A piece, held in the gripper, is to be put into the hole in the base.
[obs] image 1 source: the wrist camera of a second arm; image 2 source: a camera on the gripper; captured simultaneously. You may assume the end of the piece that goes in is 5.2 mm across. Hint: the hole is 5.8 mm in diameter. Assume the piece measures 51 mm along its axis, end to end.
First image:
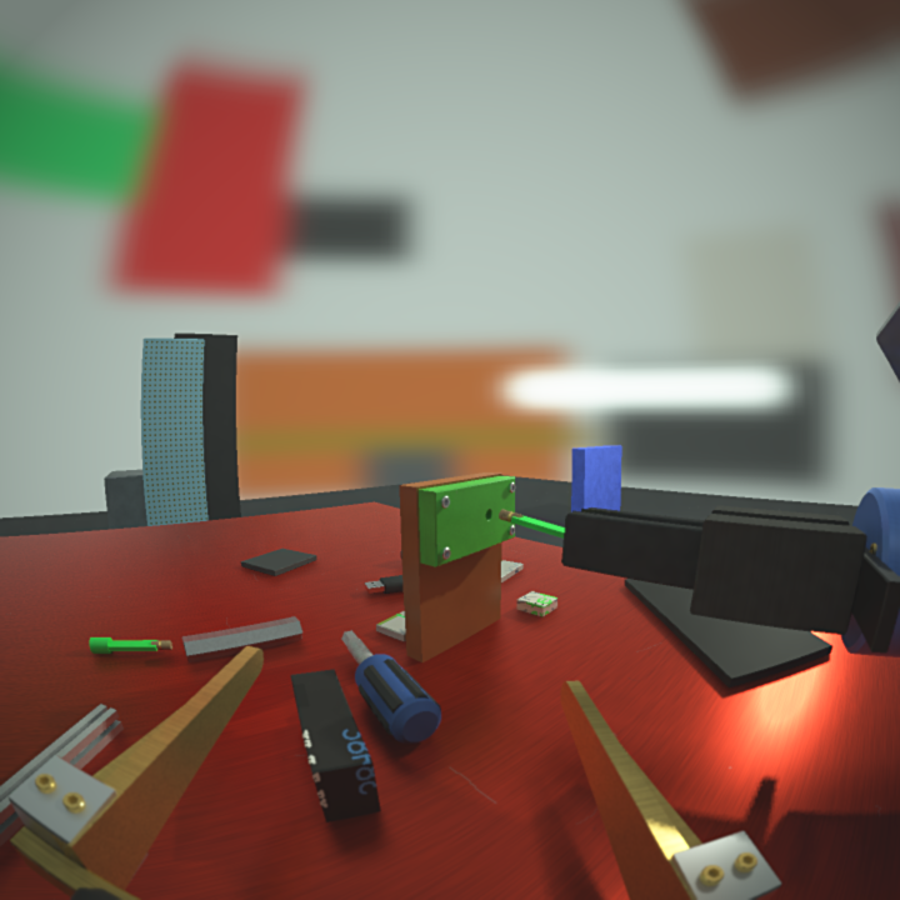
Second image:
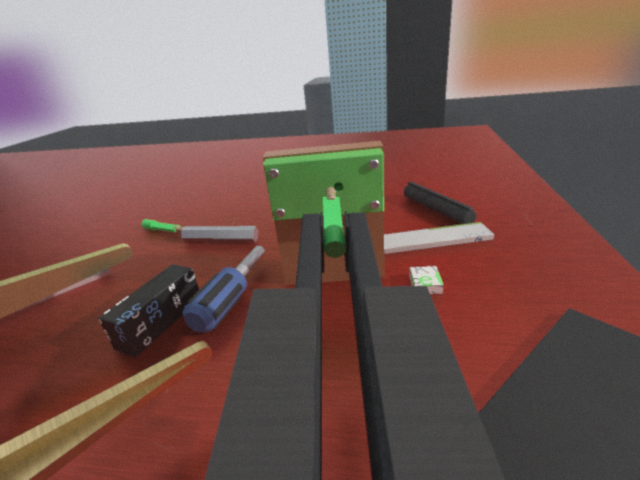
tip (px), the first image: [501, 514]
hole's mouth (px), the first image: [489, 514]
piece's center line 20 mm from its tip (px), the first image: [535, 524]
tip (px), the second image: [330, 191]
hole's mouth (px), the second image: [338, 187]
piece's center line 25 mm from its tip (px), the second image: [332, 216]
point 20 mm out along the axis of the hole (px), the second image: [339, 200]
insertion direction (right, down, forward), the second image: [0.01, -0.49, 0.87]
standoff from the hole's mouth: 11.0 mm
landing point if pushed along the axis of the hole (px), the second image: [330, 184]
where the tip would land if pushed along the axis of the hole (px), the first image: [483, 511]
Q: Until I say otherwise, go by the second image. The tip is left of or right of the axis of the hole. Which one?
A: left
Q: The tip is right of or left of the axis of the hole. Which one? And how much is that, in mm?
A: 4.6 mm left
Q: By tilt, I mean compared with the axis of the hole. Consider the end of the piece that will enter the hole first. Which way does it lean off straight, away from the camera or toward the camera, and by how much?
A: Toward the camera, 8°
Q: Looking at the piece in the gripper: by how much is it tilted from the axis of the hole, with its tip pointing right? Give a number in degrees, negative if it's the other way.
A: 0
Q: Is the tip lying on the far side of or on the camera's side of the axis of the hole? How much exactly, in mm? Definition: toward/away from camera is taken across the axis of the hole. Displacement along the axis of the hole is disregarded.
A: 2.3 mm to the camera's side
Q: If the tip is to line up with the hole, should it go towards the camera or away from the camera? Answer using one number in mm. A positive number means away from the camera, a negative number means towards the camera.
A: 2.3
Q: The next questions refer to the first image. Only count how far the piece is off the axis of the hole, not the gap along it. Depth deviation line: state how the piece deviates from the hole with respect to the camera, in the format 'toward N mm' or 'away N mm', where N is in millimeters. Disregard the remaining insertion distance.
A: toward 5.1 mm
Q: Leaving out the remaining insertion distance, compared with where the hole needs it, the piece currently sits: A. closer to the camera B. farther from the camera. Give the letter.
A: A
